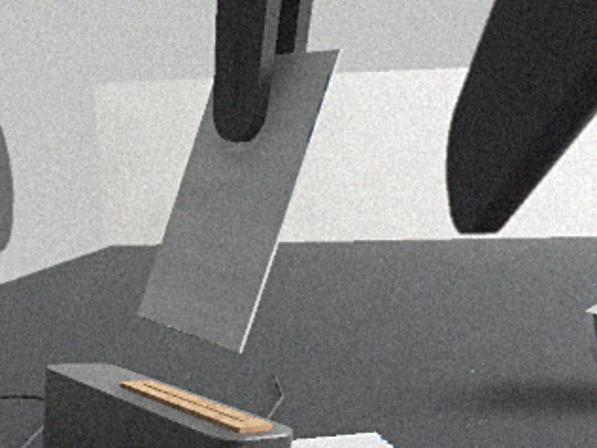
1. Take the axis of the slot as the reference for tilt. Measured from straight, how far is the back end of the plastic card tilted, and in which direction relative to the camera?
6°, away from the camera
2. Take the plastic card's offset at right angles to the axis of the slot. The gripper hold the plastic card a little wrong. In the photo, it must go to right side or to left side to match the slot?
Right side
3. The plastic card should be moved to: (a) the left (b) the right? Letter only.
b
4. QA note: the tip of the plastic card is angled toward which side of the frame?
Left
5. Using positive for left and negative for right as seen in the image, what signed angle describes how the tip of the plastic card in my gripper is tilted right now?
14°
